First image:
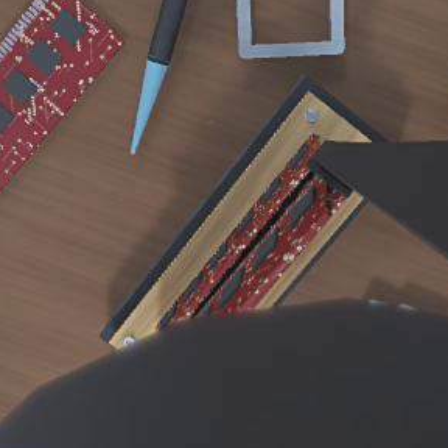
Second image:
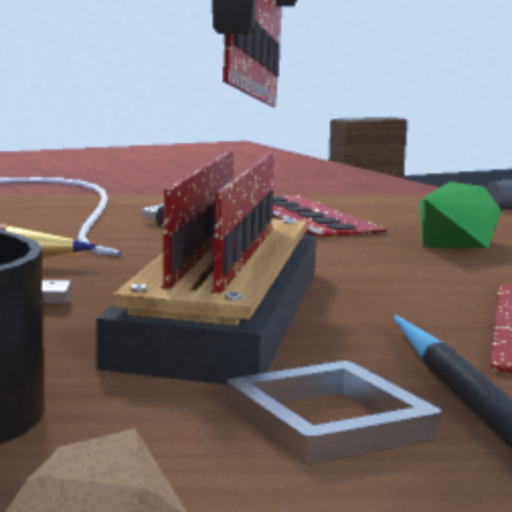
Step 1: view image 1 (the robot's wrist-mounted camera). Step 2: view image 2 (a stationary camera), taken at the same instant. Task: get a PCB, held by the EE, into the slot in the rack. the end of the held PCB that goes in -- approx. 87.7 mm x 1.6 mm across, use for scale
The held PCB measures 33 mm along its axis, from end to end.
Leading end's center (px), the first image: [225, 285]
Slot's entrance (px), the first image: [250, 248]
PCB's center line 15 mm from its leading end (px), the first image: [217, 312]
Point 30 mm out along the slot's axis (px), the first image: [248, 278]
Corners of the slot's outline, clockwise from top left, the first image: [327, 150], [331, 154], [179, 339], [174, 335]
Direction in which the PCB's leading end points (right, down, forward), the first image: [0.15, -0.33, 0.93]
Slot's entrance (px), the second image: [224, 254]
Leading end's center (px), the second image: [253, 96]
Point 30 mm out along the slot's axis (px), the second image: [226, 158]
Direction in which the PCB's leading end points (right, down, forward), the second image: [-0.05, 1.00, 0.09]
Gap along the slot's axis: 49.1 mm
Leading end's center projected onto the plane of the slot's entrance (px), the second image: [247, 256]
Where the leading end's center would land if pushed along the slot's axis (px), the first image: [233, 235]
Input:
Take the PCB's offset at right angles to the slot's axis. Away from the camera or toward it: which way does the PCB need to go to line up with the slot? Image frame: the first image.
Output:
away
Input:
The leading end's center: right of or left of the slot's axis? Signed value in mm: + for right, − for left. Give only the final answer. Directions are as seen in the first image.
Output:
-6.2
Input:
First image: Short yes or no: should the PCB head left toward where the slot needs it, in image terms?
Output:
No
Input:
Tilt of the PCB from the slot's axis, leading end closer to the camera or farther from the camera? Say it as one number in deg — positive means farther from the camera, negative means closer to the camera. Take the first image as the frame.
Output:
-7.5
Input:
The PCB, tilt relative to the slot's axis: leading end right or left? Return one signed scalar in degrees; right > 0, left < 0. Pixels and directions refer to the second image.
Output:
-1.7
